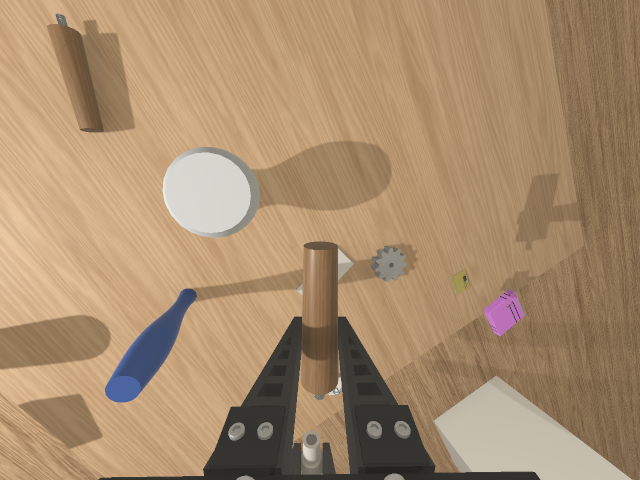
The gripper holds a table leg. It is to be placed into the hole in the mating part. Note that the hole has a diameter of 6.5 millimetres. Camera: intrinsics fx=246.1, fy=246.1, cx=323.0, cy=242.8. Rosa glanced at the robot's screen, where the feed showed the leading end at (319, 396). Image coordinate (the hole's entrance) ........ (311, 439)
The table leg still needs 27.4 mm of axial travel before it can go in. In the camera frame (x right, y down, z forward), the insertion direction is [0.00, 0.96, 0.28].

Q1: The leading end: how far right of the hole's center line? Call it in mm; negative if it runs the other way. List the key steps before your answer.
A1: Leading end at (319, 396), hole at (311, 439)
Gap along the axis ≈ 27.4 mm
Pushed straight in, it lands at (319, 431)
Its miss has a component of 8.2 px right
Scale that way ≈ 1.68 px/mm
Offset = 8.2 / 1.68 = 4.9 mm
=> +4.9

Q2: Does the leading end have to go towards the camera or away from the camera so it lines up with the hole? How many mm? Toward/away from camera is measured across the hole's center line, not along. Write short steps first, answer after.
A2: Leading end at (319, 396), hole at (311, 439)
Gap along the axis ≈ 27.4 mm
Pushed straight in, it lands at (319, 431)
Its miss has a component of 7.2 px away from the camera
Scale that way ≈ 1.73 px/mm
Offset = 7.2 / 1.73 = 4.2 mm
=> towards, 4.2 mm

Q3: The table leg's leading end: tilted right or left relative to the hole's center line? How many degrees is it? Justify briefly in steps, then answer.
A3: Leading end at (319, 396)
50 mm back along its center line: (320, 318)
If it were straight, that would be at (319, 320)
The difference has a component of 0.8 px right
At about 1.92 px/mm, that's 0.8 / 1.92 = 0.4 mm
Its back end leans asin(0.4 / 50) = 0° that way
=> 0 degrees

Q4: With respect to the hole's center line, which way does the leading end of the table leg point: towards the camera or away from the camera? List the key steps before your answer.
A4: Leading end at (319, 396)
50 mm back along its center line: (320, 318)
If it were straight, that would be at (319, 320)
The difference has a component of 2.0 px away from the camera
At about 1.11 px/mm, that's 2.0 / 1.11 = 1.8 mm
Its back end leans asin(1.8 / 50) = 2° that way, so its leading end points towards the camera
=> towards

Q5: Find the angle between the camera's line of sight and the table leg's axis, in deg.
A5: 44 degrees

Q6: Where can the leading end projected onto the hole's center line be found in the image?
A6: (310, 403)

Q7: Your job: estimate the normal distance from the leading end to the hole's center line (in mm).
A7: 6.4 mm

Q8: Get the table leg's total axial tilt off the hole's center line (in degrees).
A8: 2 degrees
